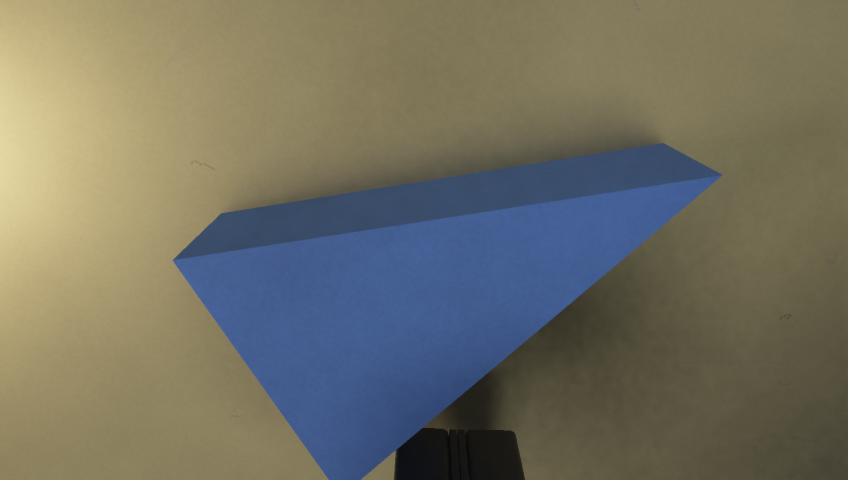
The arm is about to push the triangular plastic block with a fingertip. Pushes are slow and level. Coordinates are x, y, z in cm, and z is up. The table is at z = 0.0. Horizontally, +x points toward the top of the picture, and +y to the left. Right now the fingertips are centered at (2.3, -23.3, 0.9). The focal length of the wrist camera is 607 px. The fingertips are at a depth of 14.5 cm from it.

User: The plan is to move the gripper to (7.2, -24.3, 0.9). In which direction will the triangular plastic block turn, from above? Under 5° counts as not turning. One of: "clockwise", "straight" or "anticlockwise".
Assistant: anticlockwise

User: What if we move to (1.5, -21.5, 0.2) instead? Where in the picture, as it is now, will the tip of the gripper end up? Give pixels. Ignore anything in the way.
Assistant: (381, 469)

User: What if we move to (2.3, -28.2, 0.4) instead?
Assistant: (649, 447)

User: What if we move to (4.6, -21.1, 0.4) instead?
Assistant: (358, 369)
